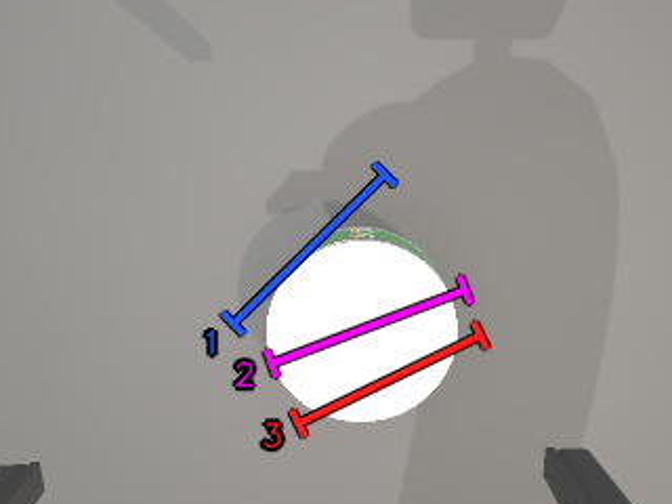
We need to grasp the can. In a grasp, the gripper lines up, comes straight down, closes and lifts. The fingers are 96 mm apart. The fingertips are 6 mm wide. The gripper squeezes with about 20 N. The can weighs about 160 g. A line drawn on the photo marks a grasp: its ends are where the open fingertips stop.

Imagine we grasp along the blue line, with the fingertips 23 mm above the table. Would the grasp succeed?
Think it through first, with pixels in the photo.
Open fingertips: [233, 323] and [384, 174]
Way in: clear.
The fingers overlap it by 12 mm from their tips.
They only catch its edge, so the first finger pushes it aside.
Answer: No.
